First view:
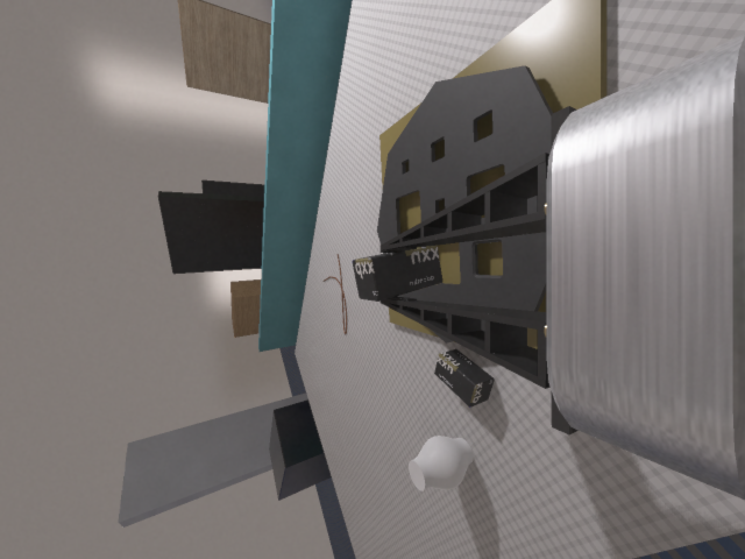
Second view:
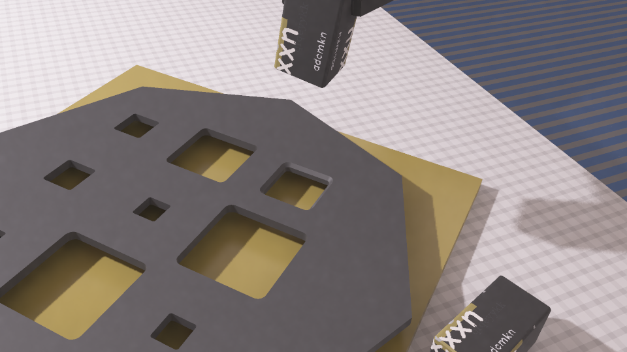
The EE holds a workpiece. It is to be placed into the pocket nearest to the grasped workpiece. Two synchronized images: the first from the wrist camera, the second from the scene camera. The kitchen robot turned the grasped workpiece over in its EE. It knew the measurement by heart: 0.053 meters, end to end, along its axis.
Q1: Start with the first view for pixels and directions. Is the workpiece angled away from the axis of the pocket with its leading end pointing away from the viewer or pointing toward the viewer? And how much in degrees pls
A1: 0°
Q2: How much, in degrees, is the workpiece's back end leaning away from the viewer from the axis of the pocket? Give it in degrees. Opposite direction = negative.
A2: 0
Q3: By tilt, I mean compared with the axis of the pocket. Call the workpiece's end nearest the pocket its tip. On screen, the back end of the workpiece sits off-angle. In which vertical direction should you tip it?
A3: Up
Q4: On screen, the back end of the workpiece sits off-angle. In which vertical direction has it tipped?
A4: Down
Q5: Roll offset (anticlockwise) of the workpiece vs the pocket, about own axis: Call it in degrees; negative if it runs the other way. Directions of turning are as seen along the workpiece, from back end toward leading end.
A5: 2
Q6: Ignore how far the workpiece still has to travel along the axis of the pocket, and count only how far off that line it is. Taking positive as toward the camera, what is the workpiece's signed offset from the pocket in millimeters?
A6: +6.6 mm
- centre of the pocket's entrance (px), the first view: (486, 259)
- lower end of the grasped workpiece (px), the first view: (428, 264)
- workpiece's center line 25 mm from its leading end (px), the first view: (400, 271)
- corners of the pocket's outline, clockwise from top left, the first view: (473, 243), (500, 241), (501, 276), (474, 275)
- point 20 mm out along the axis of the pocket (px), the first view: (470, 260)
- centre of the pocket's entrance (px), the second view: (297, 184)
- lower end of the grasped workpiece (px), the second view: (310, 67)
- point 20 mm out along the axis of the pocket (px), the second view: (298, 156)
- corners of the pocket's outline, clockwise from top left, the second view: (286, 163), (330, 179), (308, 208), (261, 190)
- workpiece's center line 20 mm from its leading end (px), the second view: (317, 30)
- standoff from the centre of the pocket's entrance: 70.8 mm
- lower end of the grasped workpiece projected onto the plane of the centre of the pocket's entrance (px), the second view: (302, 178)
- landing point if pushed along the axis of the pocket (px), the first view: (493, 259)
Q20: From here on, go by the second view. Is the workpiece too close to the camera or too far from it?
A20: Too far
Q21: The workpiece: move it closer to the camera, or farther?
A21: Closer
